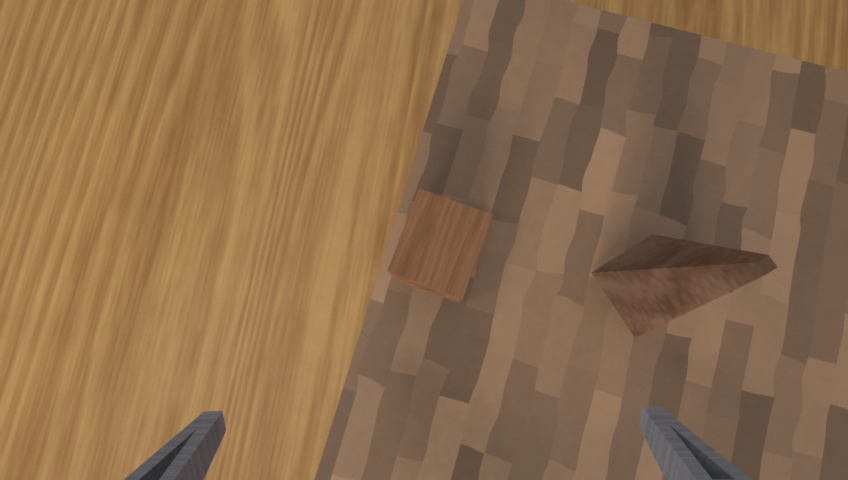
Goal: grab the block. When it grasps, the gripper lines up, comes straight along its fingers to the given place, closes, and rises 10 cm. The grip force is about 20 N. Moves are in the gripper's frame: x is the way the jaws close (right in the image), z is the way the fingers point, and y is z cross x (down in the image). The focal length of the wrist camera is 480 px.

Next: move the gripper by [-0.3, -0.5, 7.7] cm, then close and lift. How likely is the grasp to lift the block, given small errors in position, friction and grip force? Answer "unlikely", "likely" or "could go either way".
could go either way

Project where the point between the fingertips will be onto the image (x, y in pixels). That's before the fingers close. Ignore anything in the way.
[421, 268]

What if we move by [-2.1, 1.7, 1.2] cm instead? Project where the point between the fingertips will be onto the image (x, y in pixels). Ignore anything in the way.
[355, 440]

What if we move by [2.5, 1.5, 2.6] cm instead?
[517, 397]

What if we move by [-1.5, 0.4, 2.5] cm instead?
[377, 369]

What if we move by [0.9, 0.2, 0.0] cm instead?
[470, 423]

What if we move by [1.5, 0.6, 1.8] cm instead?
[485, 389]

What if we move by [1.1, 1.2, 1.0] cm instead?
[473, 427]

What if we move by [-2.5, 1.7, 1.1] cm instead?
[338, 444]

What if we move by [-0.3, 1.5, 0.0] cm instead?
[418, 467]
